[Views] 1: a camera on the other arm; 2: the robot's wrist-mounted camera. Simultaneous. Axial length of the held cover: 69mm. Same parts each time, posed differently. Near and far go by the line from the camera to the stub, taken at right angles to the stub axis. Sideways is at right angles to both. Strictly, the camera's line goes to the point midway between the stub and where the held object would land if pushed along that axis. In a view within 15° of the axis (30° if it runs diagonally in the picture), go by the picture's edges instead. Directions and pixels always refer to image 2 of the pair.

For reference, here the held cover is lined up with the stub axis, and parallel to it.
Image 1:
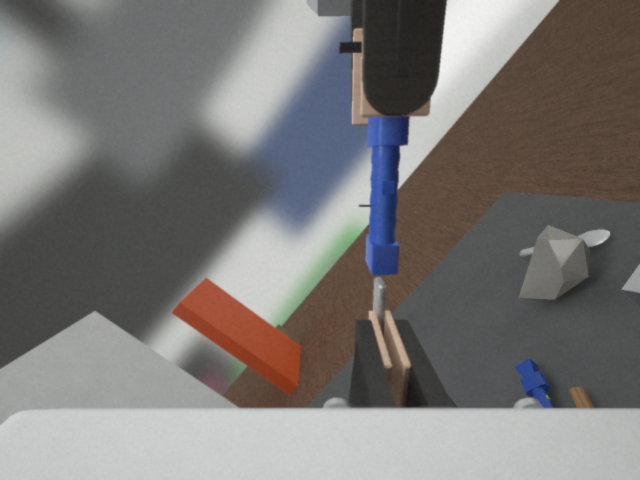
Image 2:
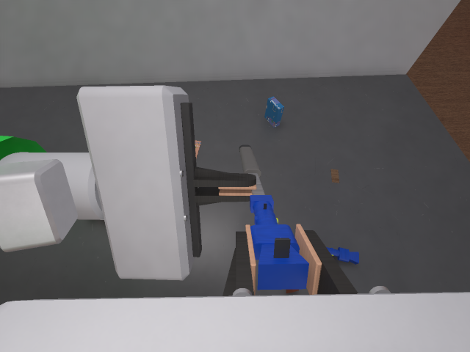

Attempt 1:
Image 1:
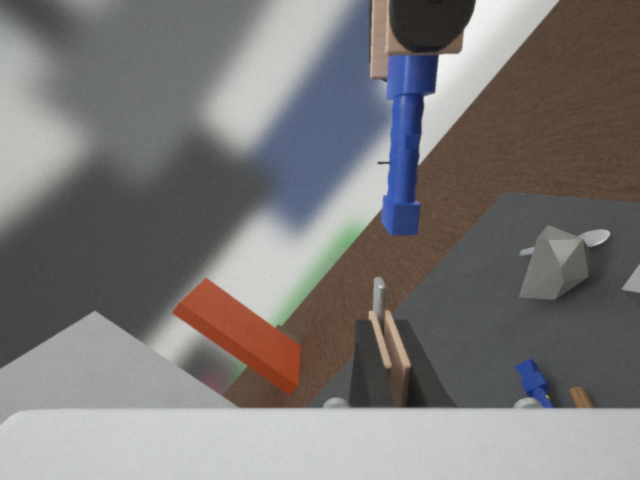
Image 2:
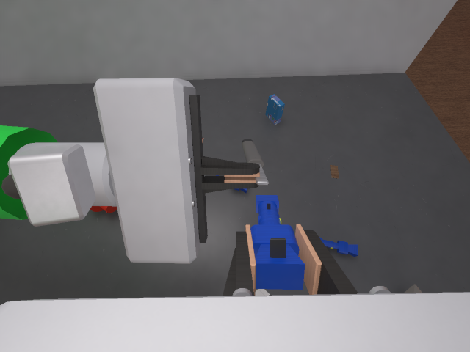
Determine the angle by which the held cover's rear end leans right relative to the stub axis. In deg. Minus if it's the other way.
-4
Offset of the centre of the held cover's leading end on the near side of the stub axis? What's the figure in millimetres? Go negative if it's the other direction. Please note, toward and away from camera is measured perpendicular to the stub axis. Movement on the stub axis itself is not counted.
-5
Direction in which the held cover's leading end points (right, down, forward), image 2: [0.07, -0.34, 0.94]
